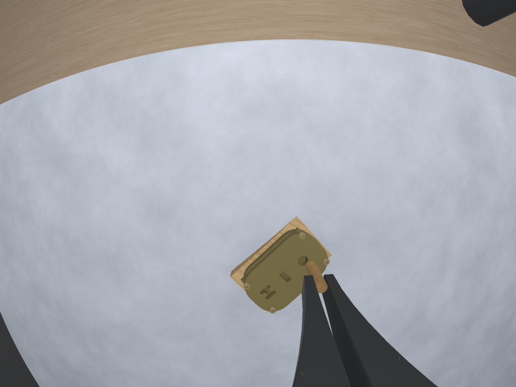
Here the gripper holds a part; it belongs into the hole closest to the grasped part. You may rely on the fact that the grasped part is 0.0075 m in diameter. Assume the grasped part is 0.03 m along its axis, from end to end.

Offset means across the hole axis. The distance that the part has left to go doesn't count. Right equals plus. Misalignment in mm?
2.2 mm
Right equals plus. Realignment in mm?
-2.2 mm
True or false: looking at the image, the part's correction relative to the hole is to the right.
False
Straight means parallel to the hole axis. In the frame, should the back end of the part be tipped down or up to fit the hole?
up
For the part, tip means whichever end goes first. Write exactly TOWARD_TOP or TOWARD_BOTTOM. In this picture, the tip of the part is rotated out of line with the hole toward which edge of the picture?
TOWARD_TOP
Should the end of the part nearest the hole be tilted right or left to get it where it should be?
left
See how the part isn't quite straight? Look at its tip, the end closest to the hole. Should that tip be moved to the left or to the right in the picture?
Left
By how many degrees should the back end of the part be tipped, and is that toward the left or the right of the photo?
5°, toward the right.
